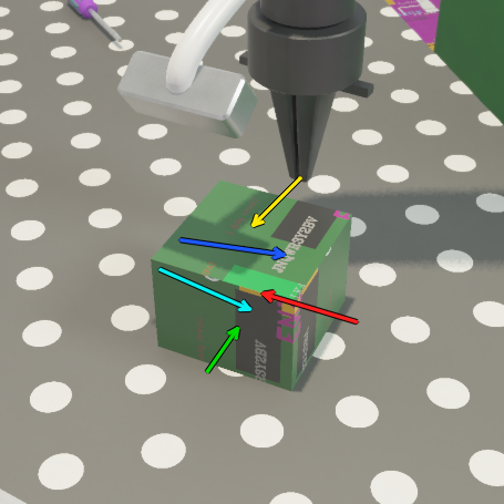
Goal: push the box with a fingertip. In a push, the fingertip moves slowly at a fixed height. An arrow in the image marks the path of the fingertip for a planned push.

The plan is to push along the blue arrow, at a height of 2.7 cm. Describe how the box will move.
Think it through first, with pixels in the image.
The push goes from (180, 240) to (283, 254).
In the image, it goes mostly right.
The center of mass is at (254, 281). Projected to the push's height, it's at (254, 288).
The push's line passes above the center of mass.
Pushing right, above the center of mass, turns it clockwise.
Answer: It slides, and turns clockwise by about 45° (seen from above).
